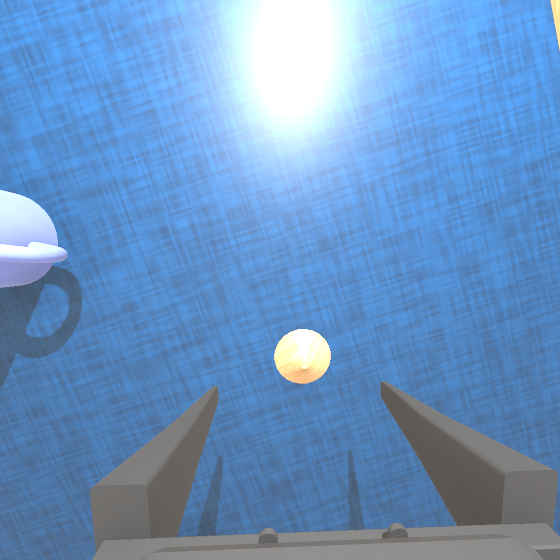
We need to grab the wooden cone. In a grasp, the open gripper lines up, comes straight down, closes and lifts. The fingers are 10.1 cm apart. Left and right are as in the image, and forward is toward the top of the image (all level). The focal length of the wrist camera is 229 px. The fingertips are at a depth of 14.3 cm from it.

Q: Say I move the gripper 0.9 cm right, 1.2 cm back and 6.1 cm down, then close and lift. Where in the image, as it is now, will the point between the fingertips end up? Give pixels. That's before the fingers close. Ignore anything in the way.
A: (302, 364)

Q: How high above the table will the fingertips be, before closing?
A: 0.8 cm

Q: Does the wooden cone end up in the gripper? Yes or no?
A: No
